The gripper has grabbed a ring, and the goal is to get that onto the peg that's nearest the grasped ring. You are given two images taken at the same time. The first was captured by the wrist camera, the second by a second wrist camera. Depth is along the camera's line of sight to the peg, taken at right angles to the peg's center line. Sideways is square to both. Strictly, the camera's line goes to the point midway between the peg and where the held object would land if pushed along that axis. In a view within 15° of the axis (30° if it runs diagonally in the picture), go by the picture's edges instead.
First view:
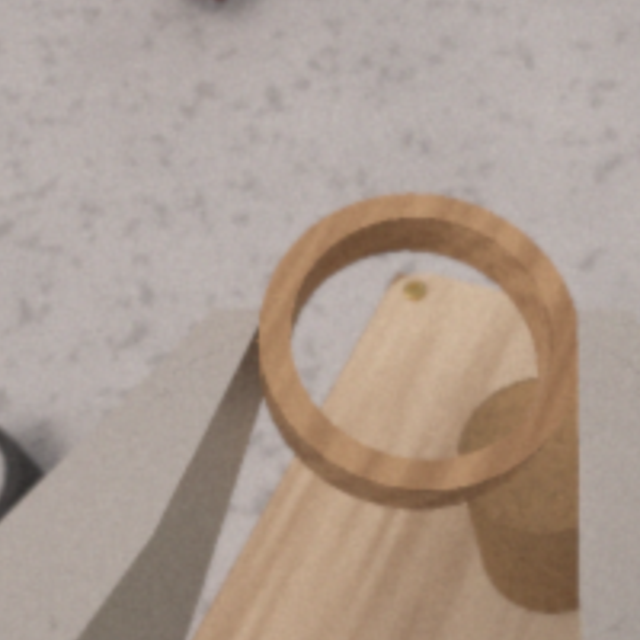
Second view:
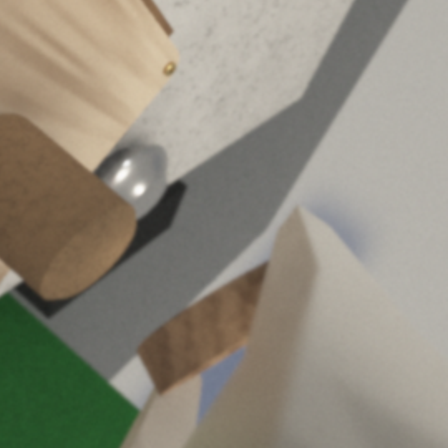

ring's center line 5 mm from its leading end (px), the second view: [239, 322]
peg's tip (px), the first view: [543, 443]
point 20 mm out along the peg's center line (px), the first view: [535, 365]
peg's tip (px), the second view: [98, 257]
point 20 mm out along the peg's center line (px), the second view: [171, 320]
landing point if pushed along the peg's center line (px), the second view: [120, 210]
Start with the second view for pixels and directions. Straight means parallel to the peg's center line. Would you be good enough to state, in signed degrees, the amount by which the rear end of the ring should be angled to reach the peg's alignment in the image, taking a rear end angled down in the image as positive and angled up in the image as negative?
-19°
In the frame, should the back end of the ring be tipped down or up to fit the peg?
up
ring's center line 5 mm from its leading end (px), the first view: [422, 345]
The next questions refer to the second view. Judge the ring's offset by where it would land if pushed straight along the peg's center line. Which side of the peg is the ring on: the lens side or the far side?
the lens side
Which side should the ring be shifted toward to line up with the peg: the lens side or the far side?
the far side
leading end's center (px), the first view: [416, 361]
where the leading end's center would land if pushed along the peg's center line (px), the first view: [445, 467]
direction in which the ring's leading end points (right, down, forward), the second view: [-0.53, -0.82, 0.21]
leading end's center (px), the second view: [225, 298]
